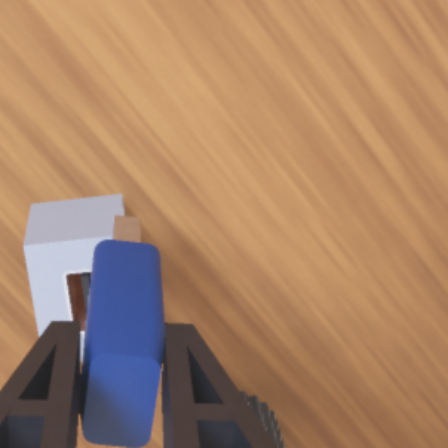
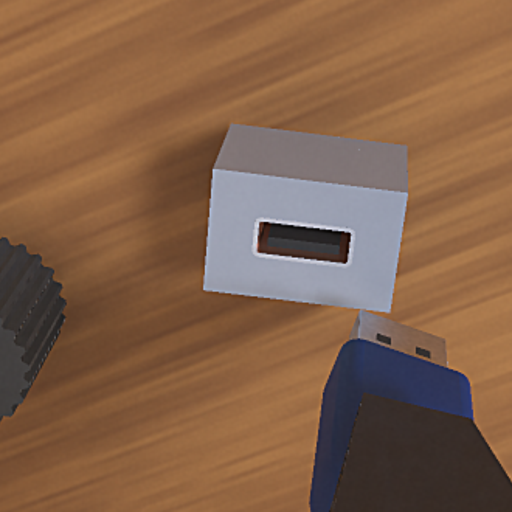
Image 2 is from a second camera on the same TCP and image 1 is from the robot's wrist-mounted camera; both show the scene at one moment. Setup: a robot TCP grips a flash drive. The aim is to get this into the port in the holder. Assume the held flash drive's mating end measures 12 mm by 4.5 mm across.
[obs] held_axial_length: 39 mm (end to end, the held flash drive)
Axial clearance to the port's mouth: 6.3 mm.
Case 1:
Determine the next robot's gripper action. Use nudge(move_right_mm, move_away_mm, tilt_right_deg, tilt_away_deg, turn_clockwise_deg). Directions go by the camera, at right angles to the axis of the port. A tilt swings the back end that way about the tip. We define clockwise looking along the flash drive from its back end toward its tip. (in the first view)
nudge(-7.0, 14.8, 1, -1, -13)

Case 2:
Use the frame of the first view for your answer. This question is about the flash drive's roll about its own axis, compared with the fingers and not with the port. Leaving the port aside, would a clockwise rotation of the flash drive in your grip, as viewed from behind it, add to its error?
Yes

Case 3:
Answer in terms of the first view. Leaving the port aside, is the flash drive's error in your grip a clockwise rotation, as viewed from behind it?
Yes

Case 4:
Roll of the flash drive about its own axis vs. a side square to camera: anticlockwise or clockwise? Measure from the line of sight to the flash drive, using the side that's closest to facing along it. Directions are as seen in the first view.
clockwise
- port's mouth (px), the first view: (82, 302)
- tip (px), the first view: (123, 247)
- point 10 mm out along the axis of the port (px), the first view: (81, 334)
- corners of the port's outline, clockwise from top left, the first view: (65, 274), (91, 271), (99, 329), (74, 331)
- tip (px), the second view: (397, 337)
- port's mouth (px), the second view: (303, 242)
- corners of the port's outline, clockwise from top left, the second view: (259, 220), (351, 232), (347, 263), (256, 252)
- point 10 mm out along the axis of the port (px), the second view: (297, 278)
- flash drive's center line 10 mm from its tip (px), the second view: (396, 379)
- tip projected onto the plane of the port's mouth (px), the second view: (397, 313)
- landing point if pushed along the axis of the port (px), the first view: (122, 229)

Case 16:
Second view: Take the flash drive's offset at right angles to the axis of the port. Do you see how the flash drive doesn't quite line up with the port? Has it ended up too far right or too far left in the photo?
It's ended up too far right.
